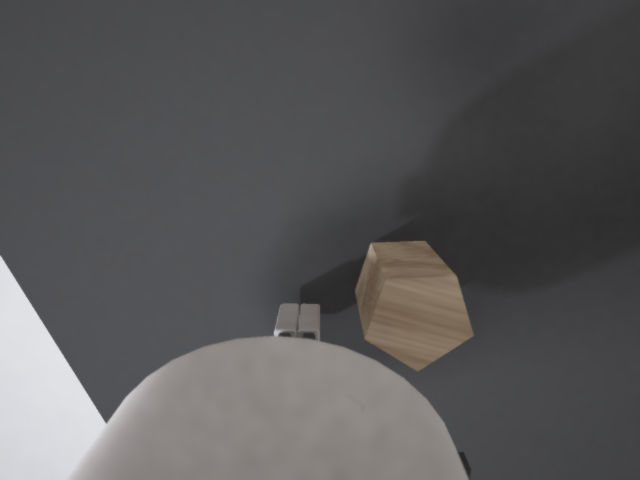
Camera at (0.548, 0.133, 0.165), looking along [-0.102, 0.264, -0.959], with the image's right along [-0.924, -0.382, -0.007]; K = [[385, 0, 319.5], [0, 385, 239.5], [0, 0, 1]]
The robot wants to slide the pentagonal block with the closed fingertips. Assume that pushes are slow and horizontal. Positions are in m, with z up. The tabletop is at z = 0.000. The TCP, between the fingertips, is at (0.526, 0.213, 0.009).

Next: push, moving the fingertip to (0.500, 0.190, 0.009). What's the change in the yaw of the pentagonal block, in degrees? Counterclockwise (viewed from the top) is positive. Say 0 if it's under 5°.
0

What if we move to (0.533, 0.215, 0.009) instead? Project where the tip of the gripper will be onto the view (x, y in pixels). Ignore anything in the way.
(283, 316)

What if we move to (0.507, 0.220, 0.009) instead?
(332, 344)
